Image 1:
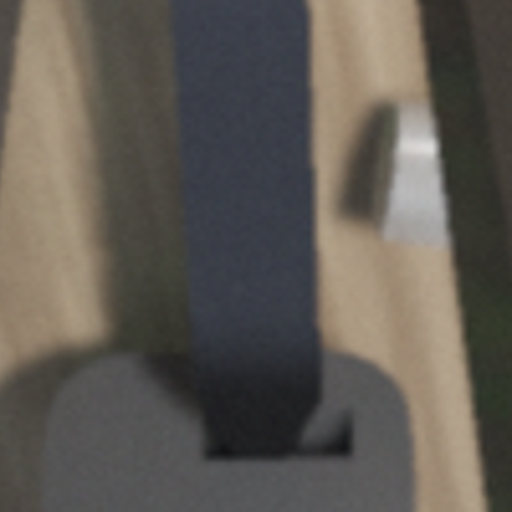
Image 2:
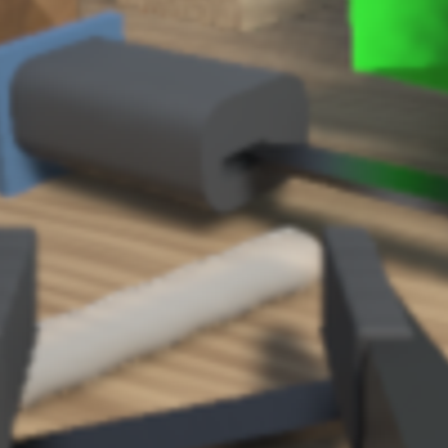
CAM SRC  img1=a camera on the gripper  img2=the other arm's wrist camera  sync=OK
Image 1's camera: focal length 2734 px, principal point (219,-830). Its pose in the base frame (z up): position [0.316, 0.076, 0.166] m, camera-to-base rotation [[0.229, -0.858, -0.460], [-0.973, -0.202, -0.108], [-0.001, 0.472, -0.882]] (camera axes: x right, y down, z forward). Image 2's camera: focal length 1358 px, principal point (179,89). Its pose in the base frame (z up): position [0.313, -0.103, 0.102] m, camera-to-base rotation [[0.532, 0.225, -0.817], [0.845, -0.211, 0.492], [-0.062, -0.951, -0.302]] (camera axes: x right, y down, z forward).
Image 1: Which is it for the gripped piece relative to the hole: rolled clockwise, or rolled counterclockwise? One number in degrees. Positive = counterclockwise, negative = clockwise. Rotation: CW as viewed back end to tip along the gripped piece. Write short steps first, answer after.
Across its tip, its midline runs from (239,454) to (286,453)
Matched to the hole, that would run from (239,454) to (286,453)
So it's rolled about 0°
Answer: 0
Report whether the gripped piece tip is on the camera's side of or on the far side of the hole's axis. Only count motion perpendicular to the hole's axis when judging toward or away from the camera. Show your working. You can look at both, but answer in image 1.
Image 1: tip at (262,454), hole at (277,434)
Image 2: tip at (248,148), hole at (244,160)
Let g be the gap along the axis, d the offset away from image 1's camera, and s the offset to the right in image 1
s ≈ -1.3 mm
In image 1 it looks -1.4 mm out along the axis: 0.6 g + 0.8 d = -1.4
In image 2 it looks -2.3 mm across the axis (down is positive): 0.88 d + 0.47 s = -2.3
Solving: g = 0.2 mm, d = -1.9 mm
Answer: Camera's side
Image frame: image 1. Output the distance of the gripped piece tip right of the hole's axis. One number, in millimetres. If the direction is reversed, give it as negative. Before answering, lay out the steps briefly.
Tip at (262,454), hole at (277,434)
Gap along the axis ≈ 0.2 mm
Pushed straight in, it lands at (262,455)
Its miss has a component of 15.3 px left
Scale that way ≈ 11.99 px/mm
Offset = 15.3 / 11.99 = 1.3 mm
Answer: -1.3
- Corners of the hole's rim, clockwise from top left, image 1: (201,412), (351,408), (354,456), (201,460)
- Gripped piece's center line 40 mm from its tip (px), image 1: (246,107)
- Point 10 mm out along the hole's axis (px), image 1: (273,353)
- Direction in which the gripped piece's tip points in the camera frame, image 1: [0.04, 0.88, 0.47]
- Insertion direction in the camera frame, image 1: [0.04, 0.88, 0.47]
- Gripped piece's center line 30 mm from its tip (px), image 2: (387,182)
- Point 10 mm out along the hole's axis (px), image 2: (287,171)
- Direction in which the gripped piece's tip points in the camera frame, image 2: [-0.74, -0.16, 0.66]
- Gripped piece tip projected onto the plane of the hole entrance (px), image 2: (248,148)
